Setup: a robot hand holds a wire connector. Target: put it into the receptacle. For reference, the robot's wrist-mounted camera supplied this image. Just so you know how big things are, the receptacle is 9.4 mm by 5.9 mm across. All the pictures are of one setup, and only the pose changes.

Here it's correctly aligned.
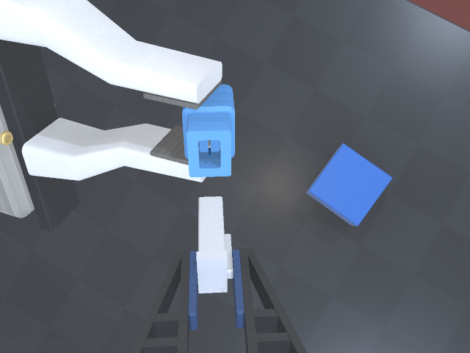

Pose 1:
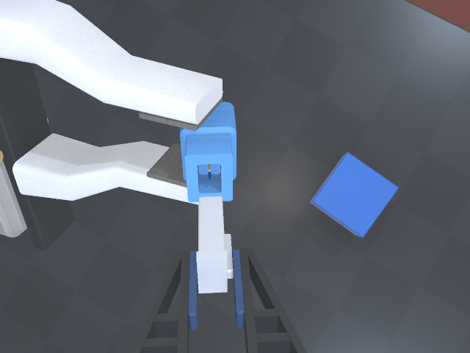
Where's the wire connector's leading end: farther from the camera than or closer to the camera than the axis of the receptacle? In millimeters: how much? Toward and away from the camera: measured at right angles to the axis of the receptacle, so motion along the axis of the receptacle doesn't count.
0.0 mm
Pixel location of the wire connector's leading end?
(210, 210)
